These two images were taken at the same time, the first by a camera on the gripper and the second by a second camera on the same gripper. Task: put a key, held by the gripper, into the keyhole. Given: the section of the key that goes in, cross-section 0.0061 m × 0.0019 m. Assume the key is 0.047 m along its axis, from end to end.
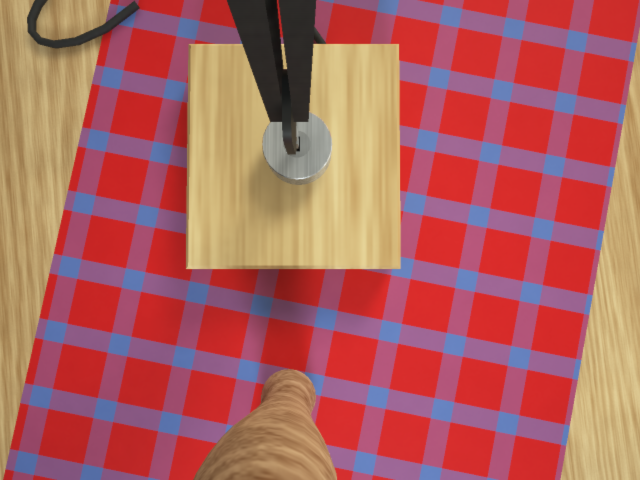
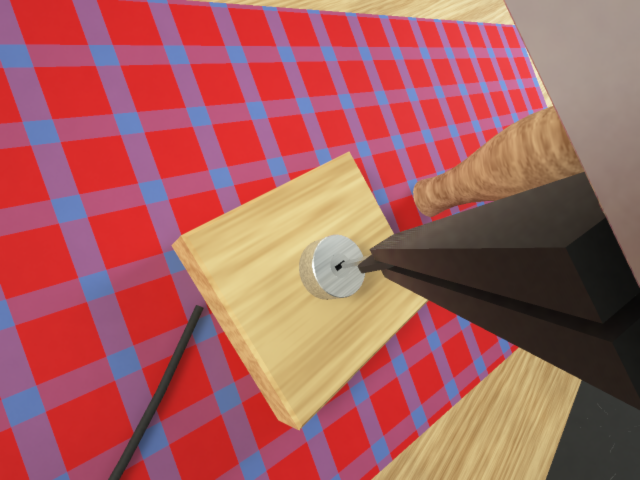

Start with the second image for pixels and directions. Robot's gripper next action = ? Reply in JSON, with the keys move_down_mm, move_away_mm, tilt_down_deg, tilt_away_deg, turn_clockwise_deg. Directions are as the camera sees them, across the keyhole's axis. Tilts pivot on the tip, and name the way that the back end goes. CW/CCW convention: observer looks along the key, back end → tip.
{"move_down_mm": 0.1, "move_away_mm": -0.2, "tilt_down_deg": 0, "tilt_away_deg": 0, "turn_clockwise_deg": 0}
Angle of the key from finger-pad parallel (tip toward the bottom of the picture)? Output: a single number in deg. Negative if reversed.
0
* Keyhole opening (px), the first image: [297, 144]
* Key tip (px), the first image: [296, 143]
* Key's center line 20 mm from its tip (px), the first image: [293, 128]
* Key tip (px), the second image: [343, 264]
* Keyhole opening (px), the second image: [340, 265]
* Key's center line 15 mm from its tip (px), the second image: [362, 260]
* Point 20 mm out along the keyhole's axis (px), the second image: [365, 259]
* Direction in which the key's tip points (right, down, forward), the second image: [-0.52, 0.19, 0.83]
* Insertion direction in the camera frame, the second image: [-0.52, 0.20, 0.83]
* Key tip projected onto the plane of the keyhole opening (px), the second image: [340, 265]
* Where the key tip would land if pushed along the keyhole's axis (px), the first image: [297, 144]
